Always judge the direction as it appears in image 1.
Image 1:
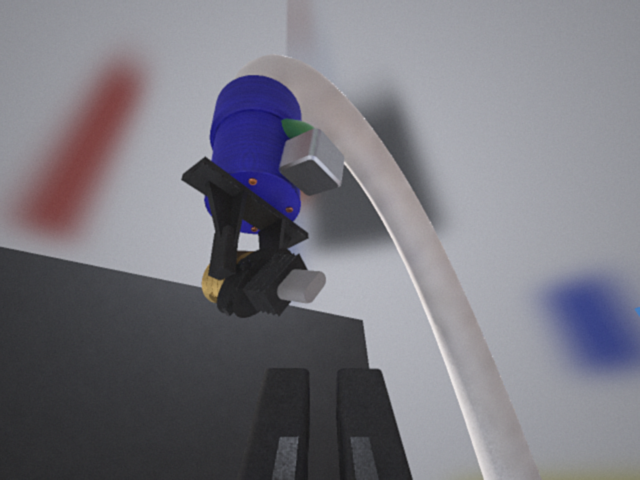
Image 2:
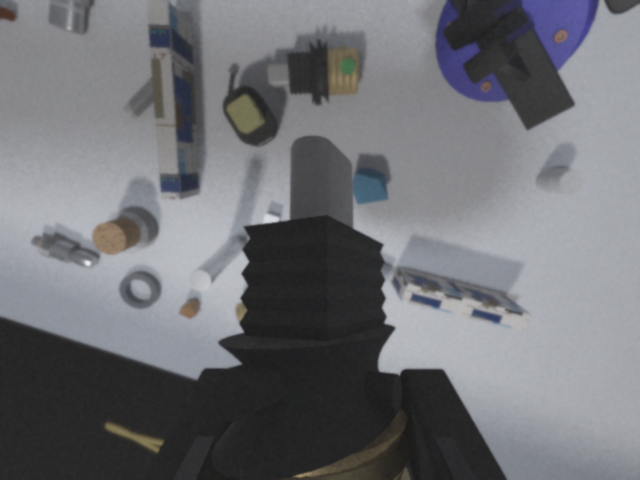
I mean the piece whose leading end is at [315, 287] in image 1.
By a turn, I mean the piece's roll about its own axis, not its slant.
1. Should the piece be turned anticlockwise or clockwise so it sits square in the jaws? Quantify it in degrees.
27.6° anticlockwise
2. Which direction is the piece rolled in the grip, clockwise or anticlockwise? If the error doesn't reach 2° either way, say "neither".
clockwise
